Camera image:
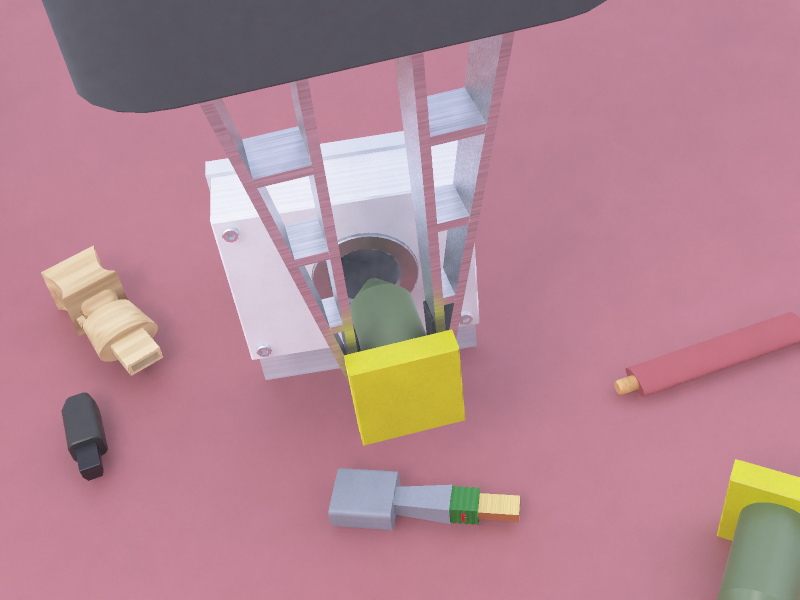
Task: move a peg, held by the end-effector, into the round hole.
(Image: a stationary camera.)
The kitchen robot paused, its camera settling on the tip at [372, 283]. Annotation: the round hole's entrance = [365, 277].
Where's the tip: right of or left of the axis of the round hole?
Right
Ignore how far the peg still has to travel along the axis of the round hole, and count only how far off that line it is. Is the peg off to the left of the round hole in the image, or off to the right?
It's off to the right.
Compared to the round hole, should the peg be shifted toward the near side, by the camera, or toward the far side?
Toward the near side, 2.0 mm.
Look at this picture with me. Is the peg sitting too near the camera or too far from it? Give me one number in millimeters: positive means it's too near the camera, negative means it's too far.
-2.0 mm
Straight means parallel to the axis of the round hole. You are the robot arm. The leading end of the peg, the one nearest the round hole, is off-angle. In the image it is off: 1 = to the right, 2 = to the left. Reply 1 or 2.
2
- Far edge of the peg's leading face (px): [373, 289]
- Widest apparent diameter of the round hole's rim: 68 px
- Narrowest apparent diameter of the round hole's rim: 50 px
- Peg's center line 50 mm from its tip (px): [406, 387]
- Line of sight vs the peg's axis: 42 degrees
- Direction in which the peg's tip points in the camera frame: [-0.23, -0.65, 0.72]
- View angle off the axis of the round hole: 43 degrees
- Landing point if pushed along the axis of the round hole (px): [372, 280]
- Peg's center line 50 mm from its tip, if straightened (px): [389, 393]
